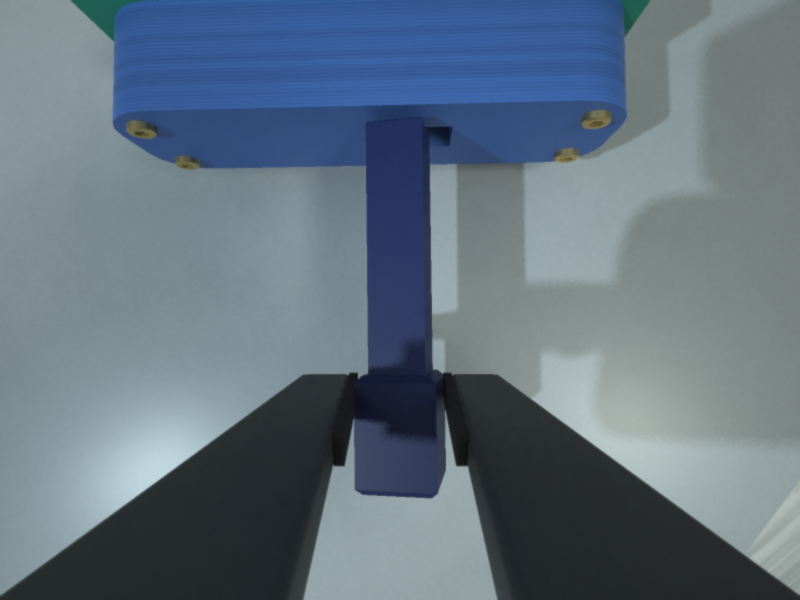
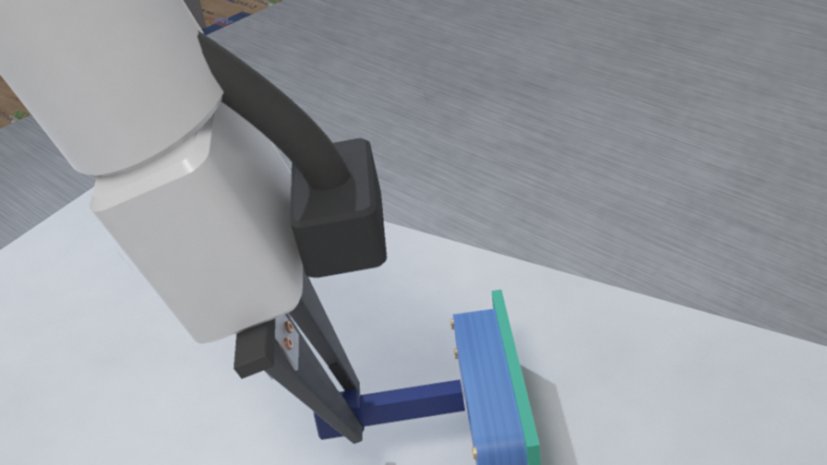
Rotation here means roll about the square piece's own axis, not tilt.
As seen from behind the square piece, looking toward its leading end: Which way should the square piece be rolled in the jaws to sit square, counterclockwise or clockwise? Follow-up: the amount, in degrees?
11° clockwise
